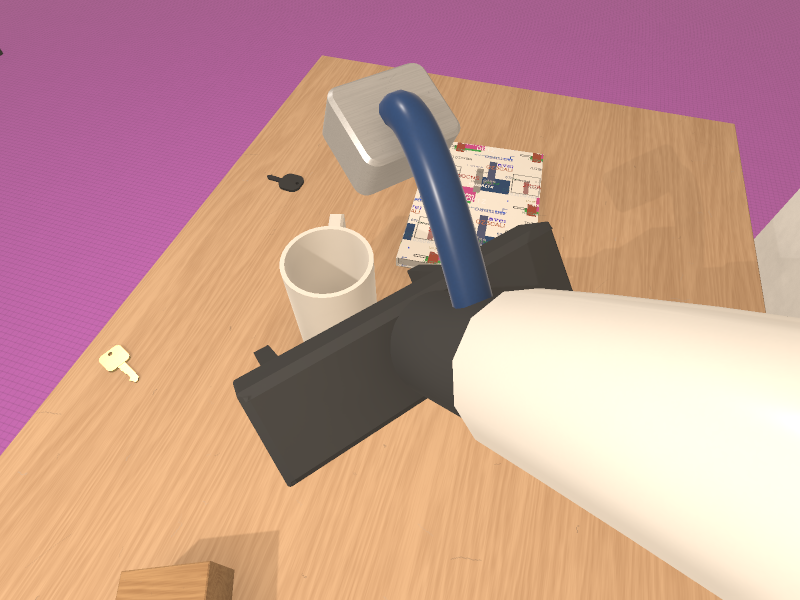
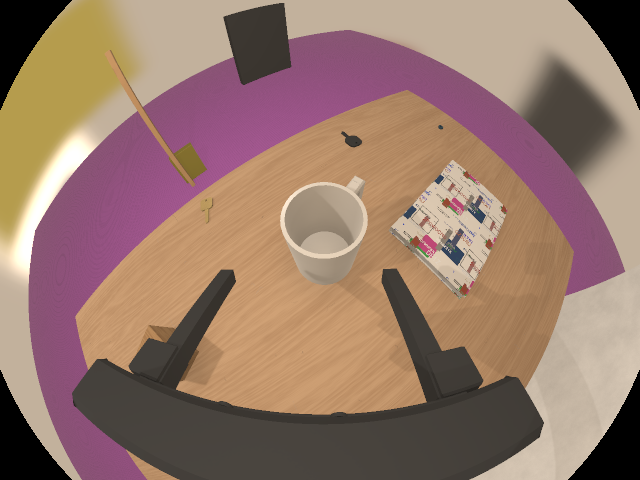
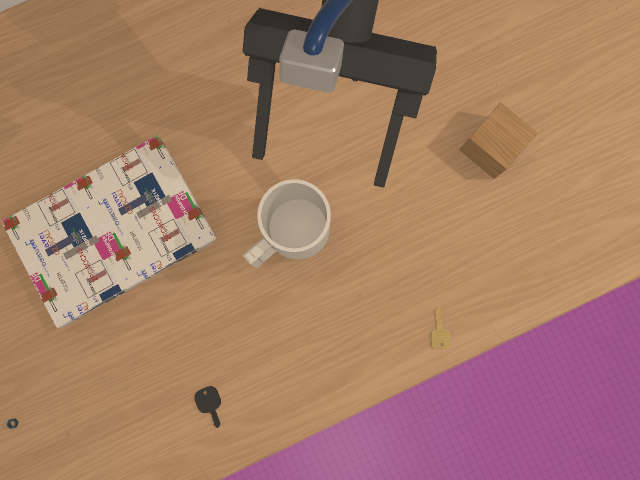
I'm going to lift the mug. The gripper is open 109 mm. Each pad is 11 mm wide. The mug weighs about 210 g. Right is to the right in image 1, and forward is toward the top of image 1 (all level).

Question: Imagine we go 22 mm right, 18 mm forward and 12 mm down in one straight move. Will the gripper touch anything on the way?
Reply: No
